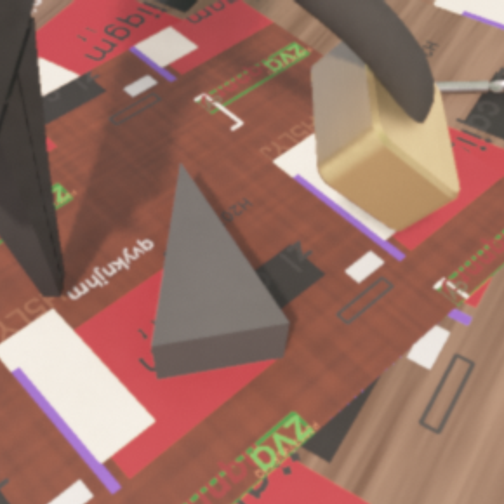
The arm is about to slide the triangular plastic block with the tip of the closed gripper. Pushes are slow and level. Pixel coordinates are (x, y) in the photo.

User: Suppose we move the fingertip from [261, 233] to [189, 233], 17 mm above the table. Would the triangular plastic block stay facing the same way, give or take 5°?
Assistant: No
